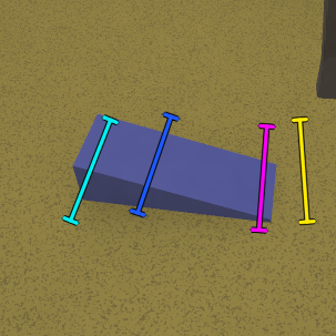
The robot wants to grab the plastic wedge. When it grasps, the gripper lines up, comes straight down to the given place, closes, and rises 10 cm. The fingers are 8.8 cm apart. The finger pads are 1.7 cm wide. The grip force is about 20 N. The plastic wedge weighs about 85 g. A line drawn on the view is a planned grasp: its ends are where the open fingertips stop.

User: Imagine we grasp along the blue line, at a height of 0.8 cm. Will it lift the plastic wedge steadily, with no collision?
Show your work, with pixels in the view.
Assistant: Open fingertips: (137, 212) and (171, 116)
Way in: clear.
The fingers overlap it by 1.6 cm from their tips.
Width at the pads: 4.6 cm
Once gripped, the pads press on it head-on.
Weight: about 85 g
Center of mass: (157, 169), 0.4 cm horizontally from the middle of where it's gripped
The pads can hold that.
Answer: Yes.
